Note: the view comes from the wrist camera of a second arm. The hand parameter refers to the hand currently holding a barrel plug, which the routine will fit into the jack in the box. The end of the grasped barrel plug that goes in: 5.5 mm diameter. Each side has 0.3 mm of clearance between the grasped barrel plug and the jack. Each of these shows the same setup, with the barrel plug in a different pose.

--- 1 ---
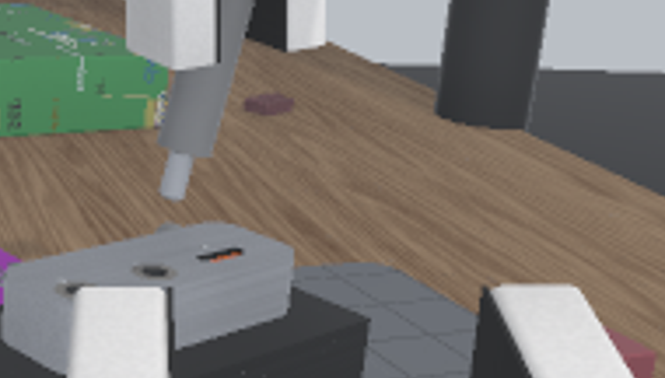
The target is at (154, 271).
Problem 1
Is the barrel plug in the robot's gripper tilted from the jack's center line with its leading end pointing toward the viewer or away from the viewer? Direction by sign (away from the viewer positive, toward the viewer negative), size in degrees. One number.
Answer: -7

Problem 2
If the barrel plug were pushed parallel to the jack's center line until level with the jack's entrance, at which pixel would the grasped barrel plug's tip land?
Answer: (162, 278)

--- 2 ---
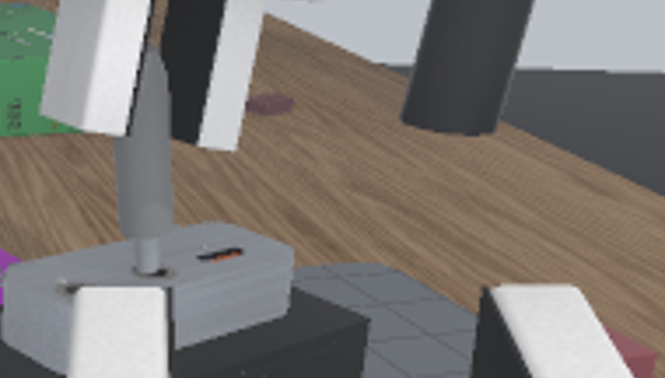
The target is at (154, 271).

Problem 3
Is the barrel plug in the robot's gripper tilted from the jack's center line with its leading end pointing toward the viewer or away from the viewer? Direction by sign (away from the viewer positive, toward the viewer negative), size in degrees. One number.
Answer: 10

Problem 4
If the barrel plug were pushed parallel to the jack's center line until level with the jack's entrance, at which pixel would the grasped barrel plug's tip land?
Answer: (148, 272)

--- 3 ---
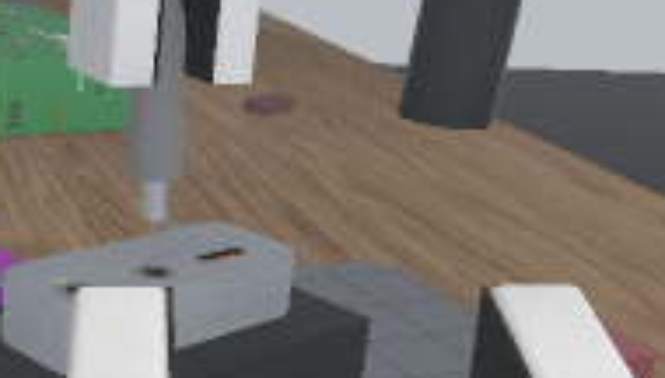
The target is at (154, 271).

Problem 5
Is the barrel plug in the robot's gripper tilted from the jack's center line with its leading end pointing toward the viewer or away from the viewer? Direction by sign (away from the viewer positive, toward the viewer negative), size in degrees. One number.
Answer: 2

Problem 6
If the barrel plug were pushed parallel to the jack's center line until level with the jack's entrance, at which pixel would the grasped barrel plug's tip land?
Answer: (149, 268)

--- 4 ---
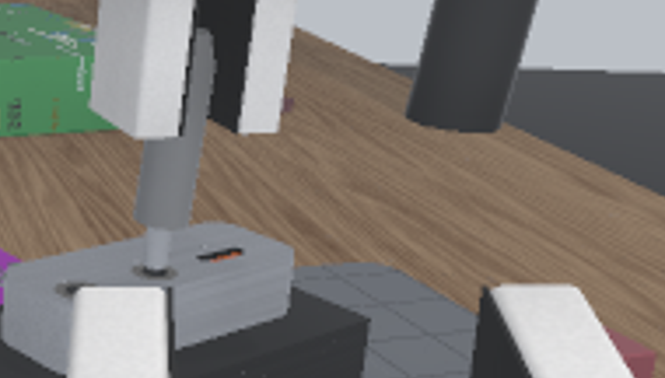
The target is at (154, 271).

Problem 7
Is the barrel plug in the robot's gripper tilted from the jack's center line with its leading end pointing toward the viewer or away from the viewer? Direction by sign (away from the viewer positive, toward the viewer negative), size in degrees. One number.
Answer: 2

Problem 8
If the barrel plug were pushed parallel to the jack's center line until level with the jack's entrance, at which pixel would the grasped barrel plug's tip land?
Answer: (151, 285)

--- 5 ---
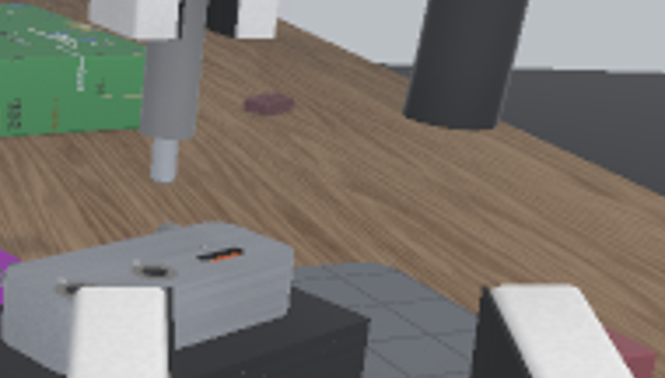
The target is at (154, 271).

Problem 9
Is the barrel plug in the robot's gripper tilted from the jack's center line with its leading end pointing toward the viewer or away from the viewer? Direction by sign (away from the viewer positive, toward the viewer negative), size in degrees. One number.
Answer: 0

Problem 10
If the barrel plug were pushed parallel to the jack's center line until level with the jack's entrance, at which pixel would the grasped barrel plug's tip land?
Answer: (154, 271)

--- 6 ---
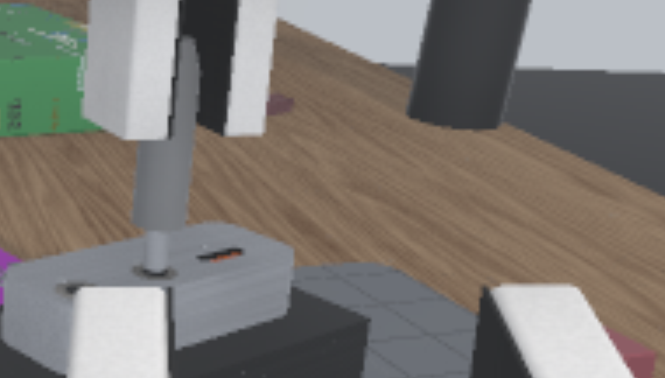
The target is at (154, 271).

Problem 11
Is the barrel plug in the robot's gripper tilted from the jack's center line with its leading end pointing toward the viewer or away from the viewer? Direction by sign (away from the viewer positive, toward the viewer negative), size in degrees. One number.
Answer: 0

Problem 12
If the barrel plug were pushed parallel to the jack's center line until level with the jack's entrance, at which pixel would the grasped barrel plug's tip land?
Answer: (154, 271)

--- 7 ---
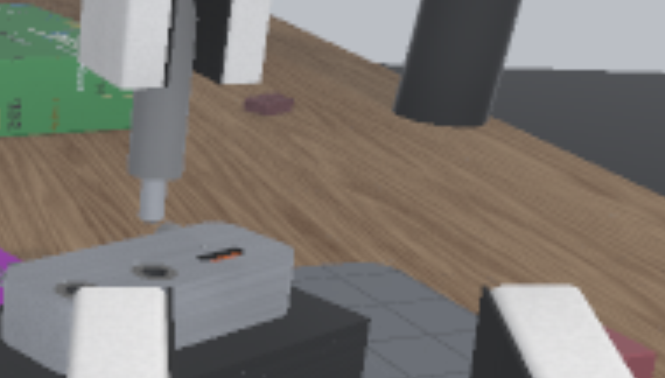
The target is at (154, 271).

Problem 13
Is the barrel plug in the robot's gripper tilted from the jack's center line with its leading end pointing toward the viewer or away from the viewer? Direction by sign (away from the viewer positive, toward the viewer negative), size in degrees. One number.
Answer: 1

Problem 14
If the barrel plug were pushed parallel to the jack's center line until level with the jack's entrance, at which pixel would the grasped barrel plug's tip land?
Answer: (146, 271)

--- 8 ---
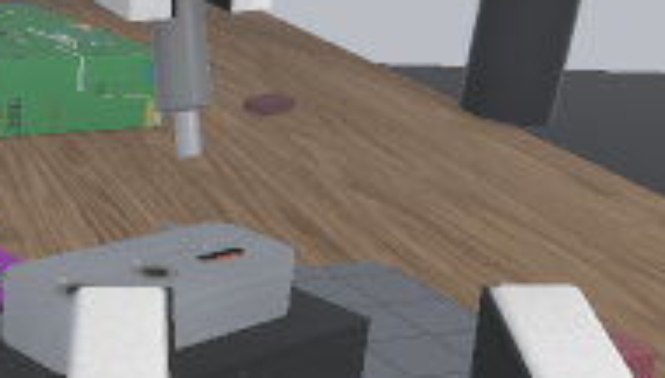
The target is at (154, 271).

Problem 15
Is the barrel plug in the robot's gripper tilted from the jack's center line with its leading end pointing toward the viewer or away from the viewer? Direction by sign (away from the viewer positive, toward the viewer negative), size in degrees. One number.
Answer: -17

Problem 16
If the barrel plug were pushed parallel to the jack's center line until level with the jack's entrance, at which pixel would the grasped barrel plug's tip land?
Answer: (179, 269)
